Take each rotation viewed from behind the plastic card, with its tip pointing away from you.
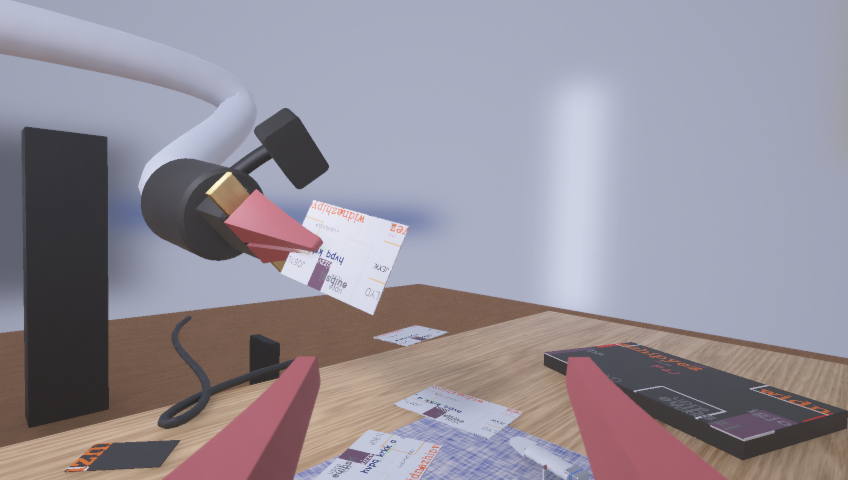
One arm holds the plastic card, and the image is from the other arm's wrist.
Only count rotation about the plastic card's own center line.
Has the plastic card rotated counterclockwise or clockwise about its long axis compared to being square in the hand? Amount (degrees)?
21.2° clockwise
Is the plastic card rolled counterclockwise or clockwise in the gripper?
Clockwise
